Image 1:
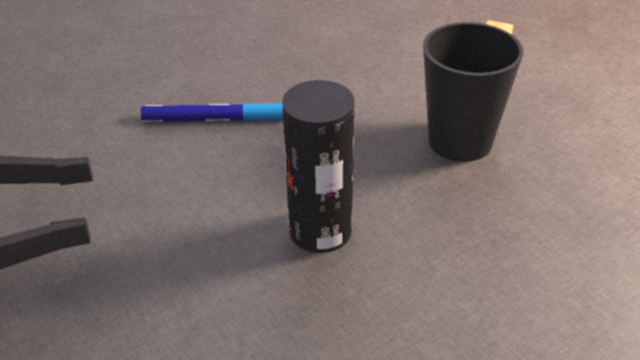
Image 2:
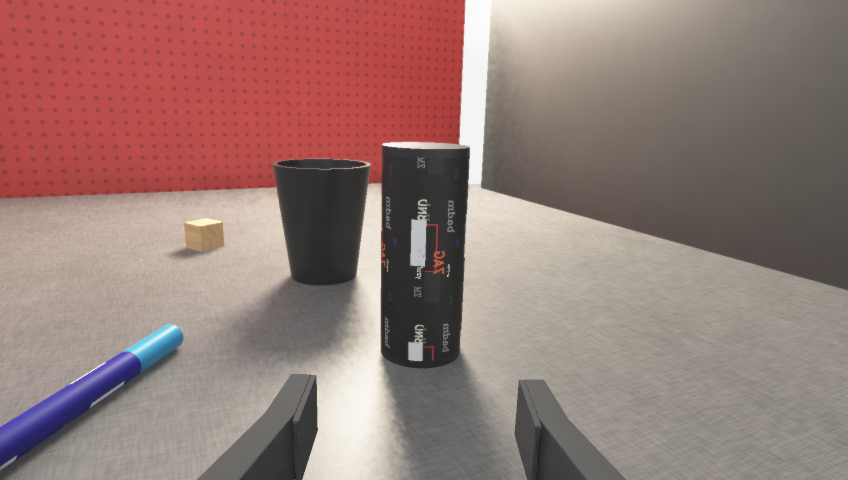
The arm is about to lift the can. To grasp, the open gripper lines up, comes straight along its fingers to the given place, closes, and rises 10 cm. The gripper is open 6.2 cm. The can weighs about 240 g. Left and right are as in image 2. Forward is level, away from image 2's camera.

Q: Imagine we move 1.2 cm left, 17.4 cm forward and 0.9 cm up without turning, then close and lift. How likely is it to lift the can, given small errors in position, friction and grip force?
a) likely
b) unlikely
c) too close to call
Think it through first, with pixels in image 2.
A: Open fingertips: (352, 237) and (451, 240)
Their height above the table: 7.6 cm
Way in: a finger hits the can at (454, 231).
Answer: b
